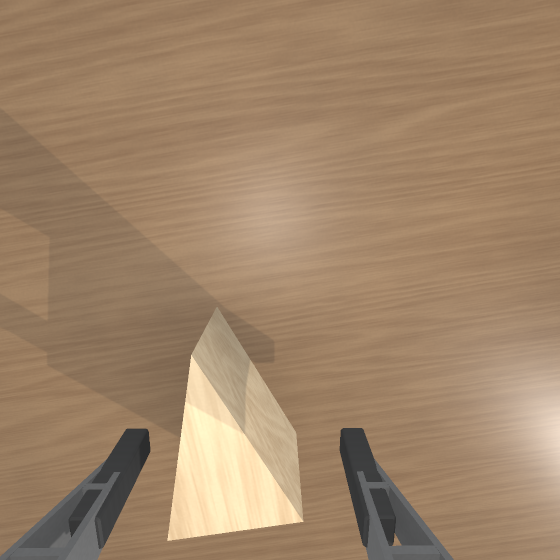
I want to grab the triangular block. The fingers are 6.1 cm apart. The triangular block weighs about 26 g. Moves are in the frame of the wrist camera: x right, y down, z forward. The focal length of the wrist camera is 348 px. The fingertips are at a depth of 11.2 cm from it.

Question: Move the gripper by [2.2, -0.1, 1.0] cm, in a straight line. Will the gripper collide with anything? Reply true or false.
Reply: true
